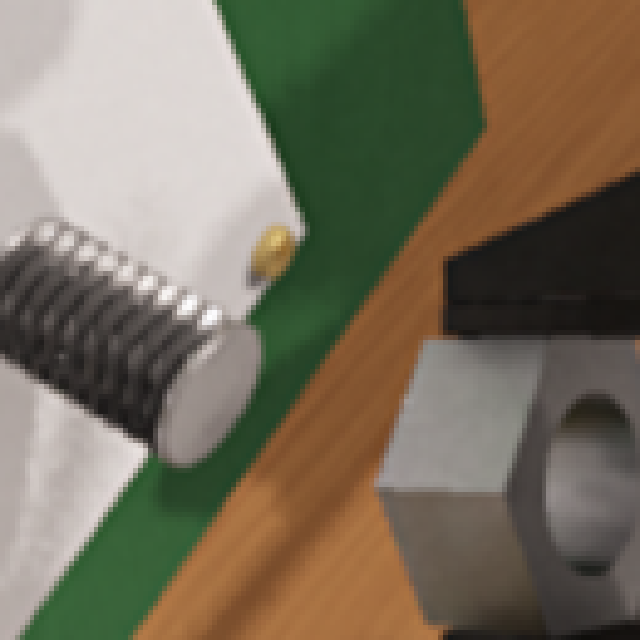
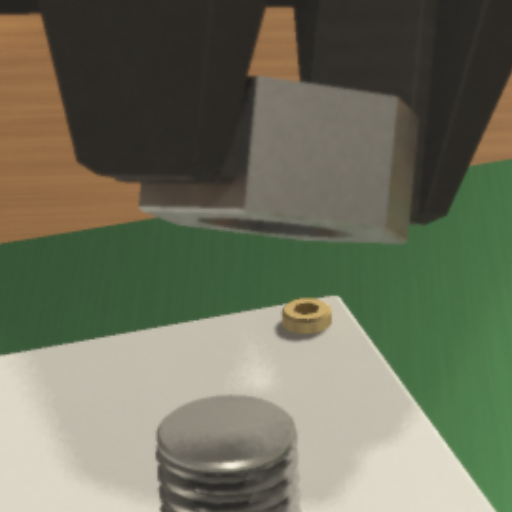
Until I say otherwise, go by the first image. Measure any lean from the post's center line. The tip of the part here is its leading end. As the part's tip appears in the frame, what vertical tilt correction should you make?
Tip tilted up
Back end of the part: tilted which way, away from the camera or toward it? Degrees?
Toward the camera, 23°
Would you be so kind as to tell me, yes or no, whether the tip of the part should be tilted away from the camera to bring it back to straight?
No
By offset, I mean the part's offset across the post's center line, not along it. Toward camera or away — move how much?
3 mm toward the camera.
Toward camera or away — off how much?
3 mm away from the camera.
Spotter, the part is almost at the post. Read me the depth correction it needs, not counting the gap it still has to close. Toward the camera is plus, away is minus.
+3 mm
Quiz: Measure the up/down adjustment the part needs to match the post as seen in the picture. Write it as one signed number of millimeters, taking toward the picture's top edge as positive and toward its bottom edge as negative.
-4 mm
